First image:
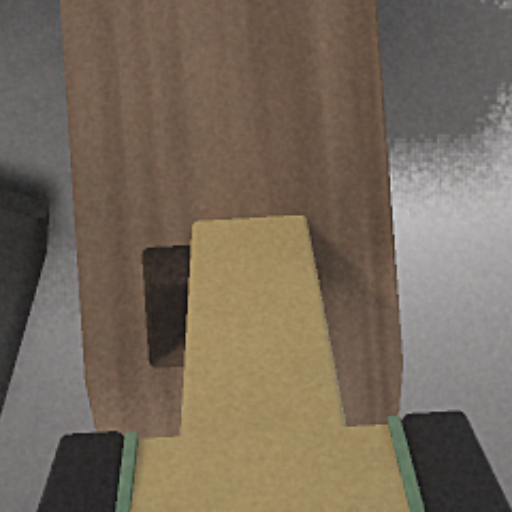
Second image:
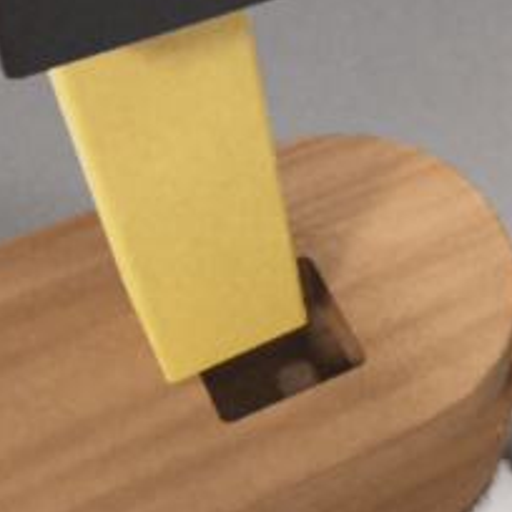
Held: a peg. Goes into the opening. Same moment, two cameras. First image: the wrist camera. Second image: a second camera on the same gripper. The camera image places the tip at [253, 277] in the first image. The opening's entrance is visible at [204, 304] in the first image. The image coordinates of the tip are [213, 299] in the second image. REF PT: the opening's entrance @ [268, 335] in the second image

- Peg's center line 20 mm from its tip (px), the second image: [177, 168]
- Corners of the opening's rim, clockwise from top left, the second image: [169, 309], [308, 253], [370, 361], [223, 426]
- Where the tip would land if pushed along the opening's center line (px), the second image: [214, 301]
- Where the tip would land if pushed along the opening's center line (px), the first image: [253, 275]
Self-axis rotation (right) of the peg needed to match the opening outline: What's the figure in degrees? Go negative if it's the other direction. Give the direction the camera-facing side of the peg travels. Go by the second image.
0
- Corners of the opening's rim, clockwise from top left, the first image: [141, 247], [260, 240], [268, 361], [149, 368]
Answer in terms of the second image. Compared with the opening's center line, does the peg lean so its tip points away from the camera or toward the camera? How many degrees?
Away, 1°
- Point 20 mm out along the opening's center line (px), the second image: [246, 202]
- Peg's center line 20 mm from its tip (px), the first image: [258, 361]
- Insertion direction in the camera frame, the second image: [-0.03, 0.70, 0.71]
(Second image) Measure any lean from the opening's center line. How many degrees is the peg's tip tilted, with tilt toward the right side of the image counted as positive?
2°
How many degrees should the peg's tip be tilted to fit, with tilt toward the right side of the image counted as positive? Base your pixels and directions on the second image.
-2°
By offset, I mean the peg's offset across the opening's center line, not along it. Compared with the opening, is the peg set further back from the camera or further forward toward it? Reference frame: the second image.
Further back
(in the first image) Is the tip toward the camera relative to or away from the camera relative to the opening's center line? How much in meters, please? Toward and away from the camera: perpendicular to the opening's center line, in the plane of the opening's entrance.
Toward, 0.0035 m
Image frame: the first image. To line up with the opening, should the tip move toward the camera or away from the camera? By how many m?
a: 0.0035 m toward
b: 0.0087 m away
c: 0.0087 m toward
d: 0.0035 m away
d
